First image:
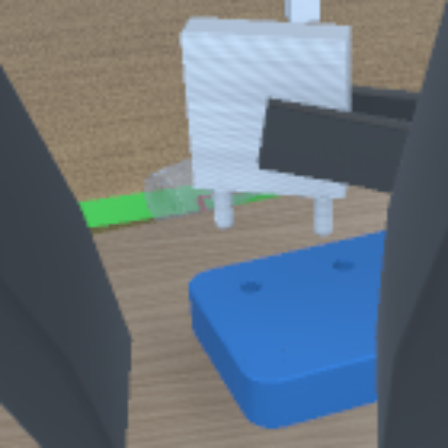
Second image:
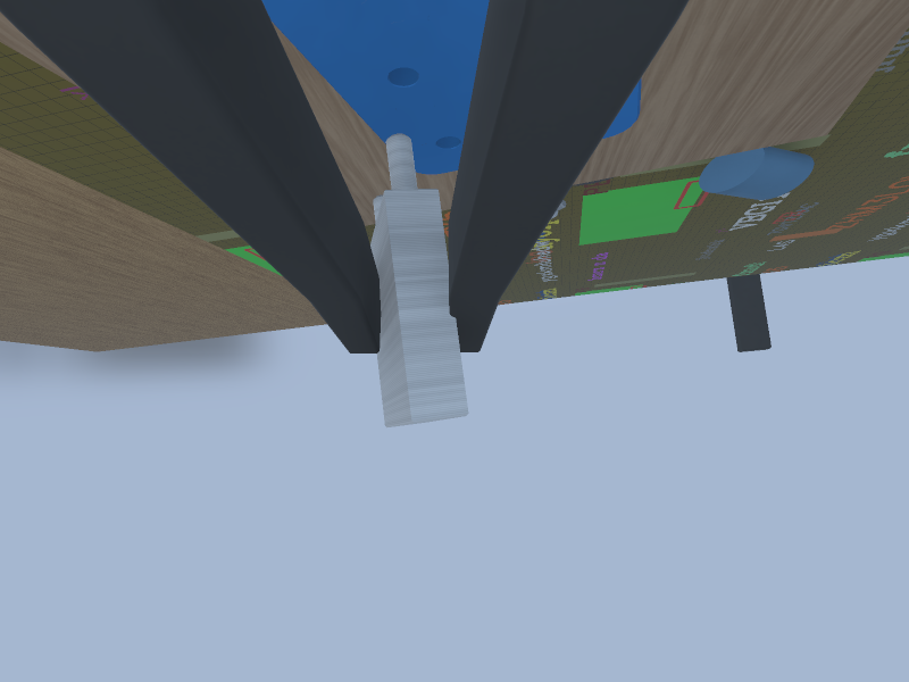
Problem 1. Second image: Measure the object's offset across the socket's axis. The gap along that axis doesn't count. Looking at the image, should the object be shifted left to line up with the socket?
No
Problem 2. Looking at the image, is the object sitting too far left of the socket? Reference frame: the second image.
Yes
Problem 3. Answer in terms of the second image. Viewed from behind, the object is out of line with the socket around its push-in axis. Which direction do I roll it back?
Counterclockwise
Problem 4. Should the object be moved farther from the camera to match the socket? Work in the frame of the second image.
No
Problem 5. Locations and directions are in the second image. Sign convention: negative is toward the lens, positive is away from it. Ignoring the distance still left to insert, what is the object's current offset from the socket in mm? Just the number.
6
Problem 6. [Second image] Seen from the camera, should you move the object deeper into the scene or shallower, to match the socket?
Shallower
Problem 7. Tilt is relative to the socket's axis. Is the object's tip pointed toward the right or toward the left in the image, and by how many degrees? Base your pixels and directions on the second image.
Toward the left, 3°
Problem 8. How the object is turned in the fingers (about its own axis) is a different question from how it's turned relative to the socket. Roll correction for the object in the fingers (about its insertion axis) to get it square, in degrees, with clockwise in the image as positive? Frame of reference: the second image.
-13°
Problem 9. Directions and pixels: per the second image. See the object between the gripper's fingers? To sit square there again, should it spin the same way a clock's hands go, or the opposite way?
It should spin the opposite way to a clock's hands, by 13°.
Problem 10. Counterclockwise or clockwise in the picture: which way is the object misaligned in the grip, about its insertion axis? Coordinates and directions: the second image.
clockwise
